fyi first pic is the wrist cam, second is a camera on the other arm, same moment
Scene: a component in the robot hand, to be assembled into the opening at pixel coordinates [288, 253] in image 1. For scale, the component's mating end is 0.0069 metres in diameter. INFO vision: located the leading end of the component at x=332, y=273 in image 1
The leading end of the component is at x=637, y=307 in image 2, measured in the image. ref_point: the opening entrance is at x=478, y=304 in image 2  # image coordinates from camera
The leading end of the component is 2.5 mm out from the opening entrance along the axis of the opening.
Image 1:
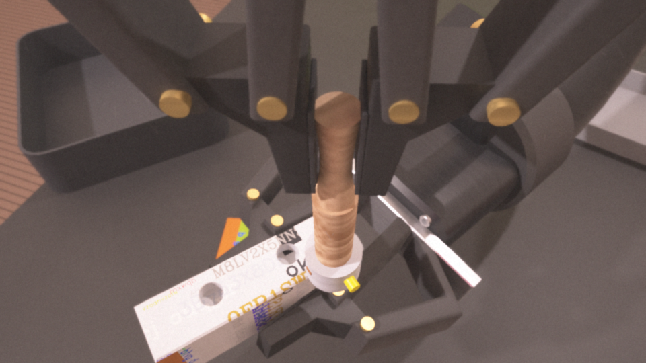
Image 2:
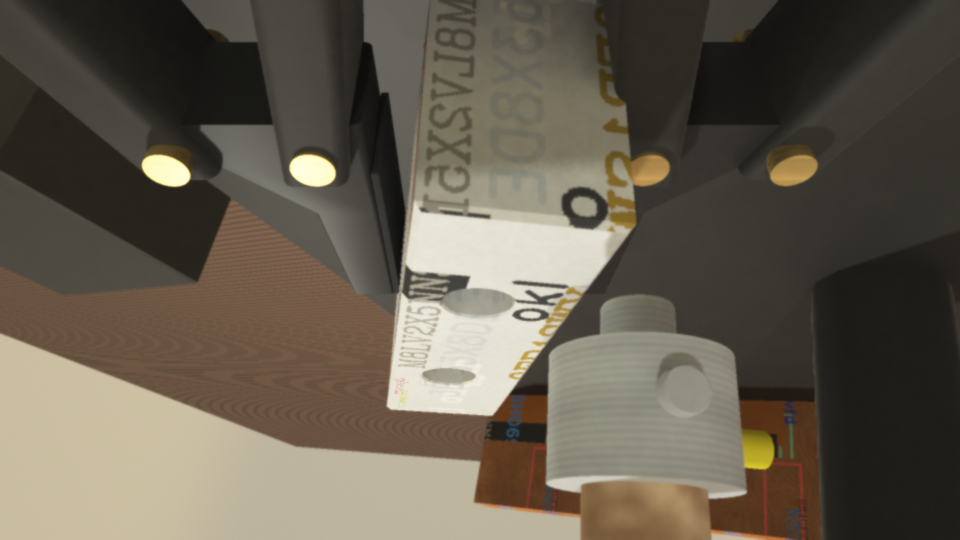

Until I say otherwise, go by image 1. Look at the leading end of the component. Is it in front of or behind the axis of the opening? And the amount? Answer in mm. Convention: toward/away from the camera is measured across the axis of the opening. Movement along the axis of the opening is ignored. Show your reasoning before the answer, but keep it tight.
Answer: Image 1: tip at x=332, y=273, opening at x=288, y=253
Image 2: tip at x=637, y=307, opening at x=478, y=304
Let g be the gap along the axis, d the offset away from image 1's camera, and s the offset to the right in image 1
s ≈ 14.9 mm
In image 1 it looks -6.8 mm out along the axis: 0.43 g + 0.9 d - 0.11 s = -6.8
In image 2 it looks -0.1 mm out along the axis: 0.92 g - 0.27 d - 0.29 s = -0.1
Solving: g = 2.5 mm, d = -7.0 mm
So: in front, 7.0 mm
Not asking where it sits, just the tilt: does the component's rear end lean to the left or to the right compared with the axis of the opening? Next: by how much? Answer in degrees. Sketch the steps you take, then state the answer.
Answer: Tip at x=332, y=273
50 mm back along its center line: x=335, y=185
If it were straight, that would be at x=348, y=185
The difference has a component of 13.1 px to the left
At about 4.46 px/mm, that's 13.1 / 4.46 = 2.9 mm
Its rear end leans asin(2.9 / 50) = 3° that way, so its tip points to the right
So: left, 3°
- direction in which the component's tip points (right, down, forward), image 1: [0.01, 0.57, 0.82]
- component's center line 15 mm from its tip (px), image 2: x=642, y=469
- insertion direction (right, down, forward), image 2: [0.02, -0.90, 0.44]
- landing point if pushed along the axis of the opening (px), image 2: x=635, y=283
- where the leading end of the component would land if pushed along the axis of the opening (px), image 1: x=332, y=276
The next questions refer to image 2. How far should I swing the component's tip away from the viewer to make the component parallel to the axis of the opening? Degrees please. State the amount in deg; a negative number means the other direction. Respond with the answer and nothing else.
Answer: 2
